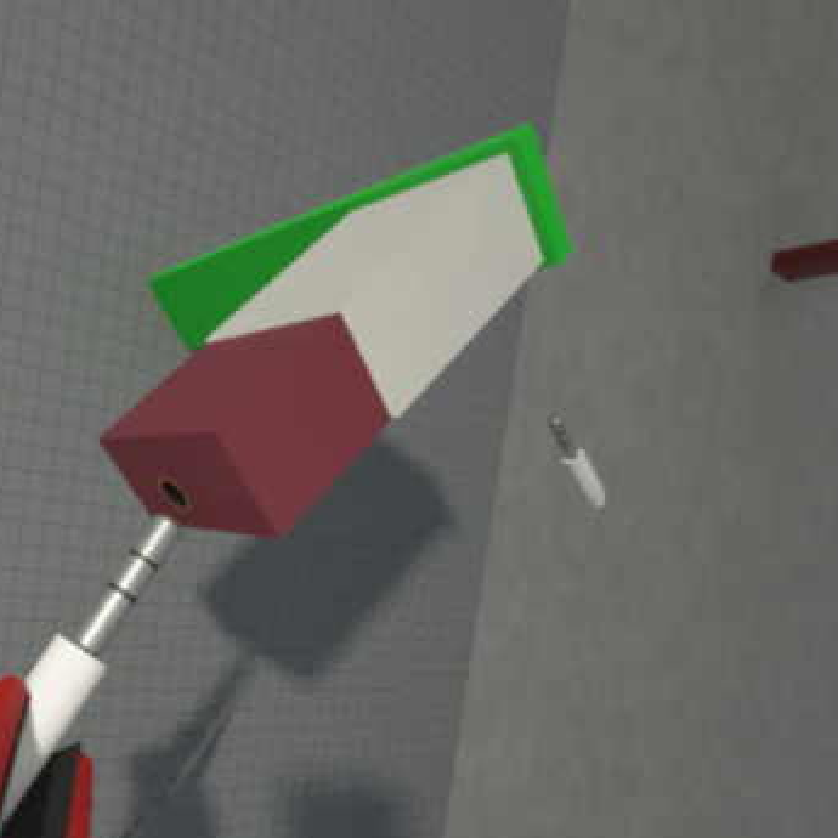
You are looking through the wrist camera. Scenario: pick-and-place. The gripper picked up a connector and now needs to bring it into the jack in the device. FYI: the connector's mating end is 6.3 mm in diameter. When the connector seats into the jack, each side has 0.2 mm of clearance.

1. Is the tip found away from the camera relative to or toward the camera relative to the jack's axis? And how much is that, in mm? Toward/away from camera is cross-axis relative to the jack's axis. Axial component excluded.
toward, 0.5 mm
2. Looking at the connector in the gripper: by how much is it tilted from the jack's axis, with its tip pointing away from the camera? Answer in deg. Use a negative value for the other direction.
-10.9
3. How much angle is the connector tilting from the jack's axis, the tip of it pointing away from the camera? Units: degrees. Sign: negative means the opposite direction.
-10.9
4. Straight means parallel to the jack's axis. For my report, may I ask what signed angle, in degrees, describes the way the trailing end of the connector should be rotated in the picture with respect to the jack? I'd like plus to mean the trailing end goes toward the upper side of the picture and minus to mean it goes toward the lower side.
+11.4°
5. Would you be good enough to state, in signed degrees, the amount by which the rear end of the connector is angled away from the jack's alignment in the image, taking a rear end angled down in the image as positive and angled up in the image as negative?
+11.4°
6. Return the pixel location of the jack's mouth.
(174, 494)
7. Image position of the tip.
(171, 520)
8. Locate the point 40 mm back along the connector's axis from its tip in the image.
(52, 695)
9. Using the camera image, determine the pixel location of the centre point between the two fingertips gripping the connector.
(24, 730)
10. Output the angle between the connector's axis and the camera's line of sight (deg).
79.0°
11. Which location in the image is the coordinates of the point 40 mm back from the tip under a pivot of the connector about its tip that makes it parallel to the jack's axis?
(20, 668)
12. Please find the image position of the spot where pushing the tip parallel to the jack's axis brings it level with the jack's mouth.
(186, 505)
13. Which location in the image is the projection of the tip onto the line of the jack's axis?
(158, 508)
